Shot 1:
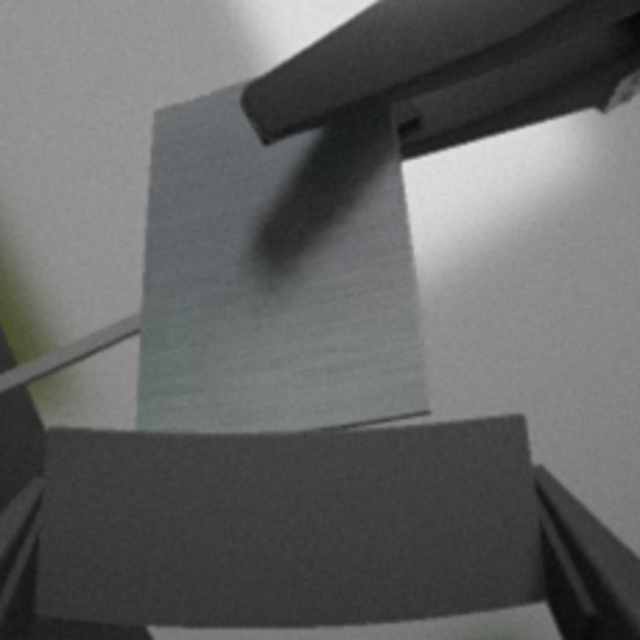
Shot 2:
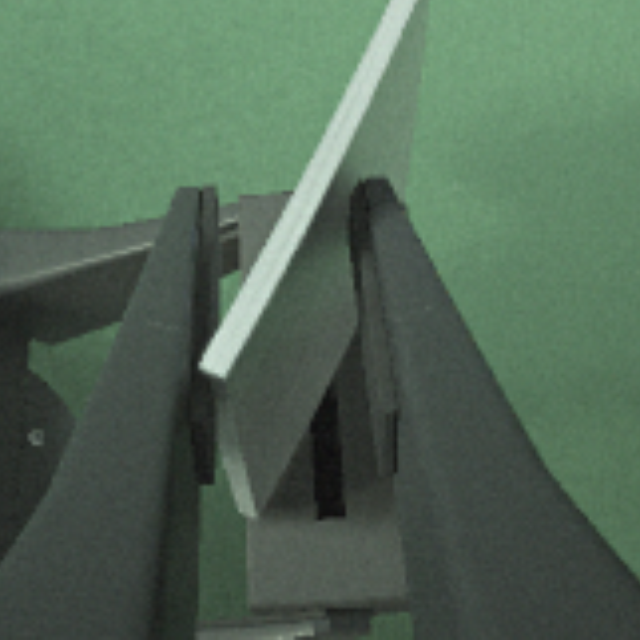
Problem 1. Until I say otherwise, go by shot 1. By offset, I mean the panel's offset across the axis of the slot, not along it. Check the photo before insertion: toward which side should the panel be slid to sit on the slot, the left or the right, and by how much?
The left, 3.3 mm
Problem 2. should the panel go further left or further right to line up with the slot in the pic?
further left
